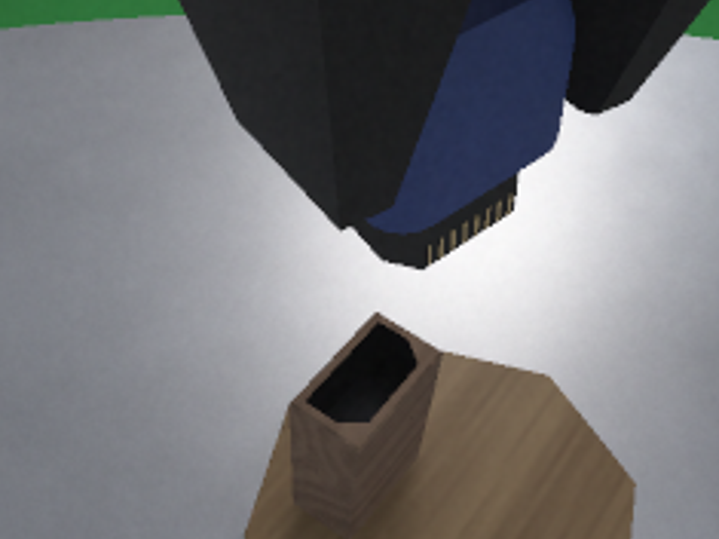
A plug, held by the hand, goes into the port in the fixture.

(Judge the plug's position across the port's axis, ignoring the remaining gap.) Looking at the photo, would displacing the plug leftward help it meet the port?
Yes
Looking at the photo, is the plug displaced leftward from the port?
No
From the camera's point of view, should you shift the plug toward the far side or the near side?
The far side
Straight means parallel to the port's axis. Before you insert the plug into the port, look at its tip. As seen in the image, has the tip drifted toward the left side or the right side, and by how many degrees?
The right side, 6 degrees
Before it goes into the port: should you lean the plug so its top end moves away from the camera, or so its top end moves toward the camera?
away
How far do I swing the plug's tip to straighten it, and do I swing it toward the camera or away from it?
9°, toward the camera
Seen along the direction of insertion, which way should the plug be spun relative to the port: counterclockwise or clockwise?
It should be spun counterclockwise.
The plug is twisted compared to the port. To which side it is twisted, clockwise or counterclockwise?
Clockwise
